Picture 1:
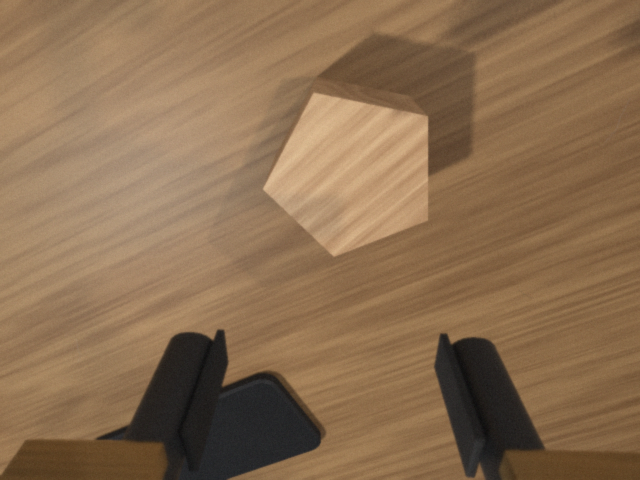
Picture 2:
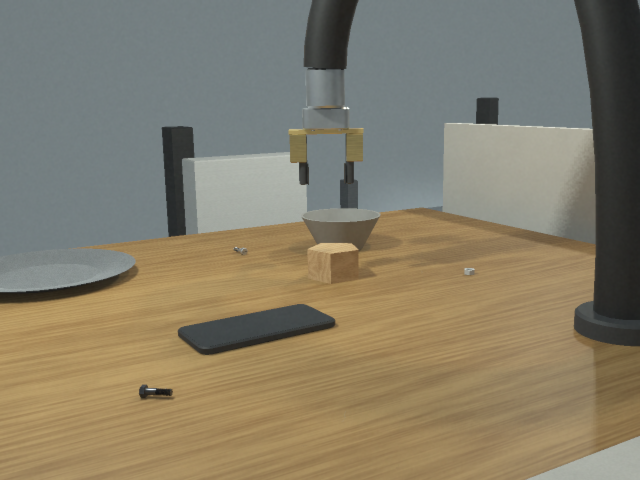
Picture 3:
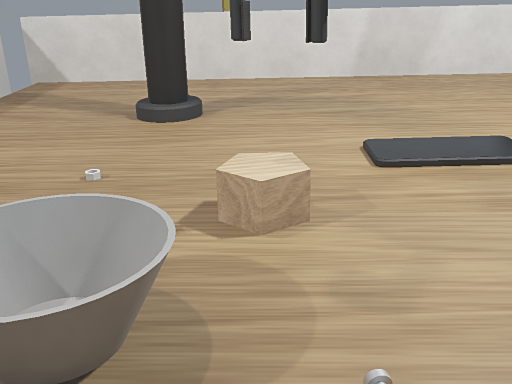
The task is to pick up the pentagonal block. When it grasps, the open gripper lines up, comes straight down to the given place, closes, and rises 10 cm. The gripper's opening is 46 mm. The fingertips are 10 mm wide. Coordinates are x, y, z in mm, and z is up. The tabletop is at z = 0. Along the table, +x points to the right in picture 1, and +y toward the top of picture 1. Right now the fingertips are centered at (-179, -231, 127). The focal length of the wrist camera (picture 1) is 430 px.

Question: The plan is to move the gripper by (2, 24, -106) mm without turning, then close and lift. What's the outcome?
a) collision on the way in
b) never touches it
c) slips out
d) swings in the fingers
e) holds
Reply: a

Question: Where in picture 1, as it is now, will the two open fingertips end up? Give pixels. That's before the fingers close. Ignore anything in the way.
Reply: (280, 122) and (392, 123)

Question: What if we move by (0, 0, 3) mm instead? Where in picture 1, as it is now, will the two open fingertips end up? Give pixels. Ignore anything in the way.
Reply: (223, 356) and (439, 360)

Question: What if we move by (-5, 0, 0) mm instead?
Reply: (205, 345) and (414, 349)

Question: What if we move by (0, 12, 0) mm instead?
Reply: (222, 300) and (445, 304)
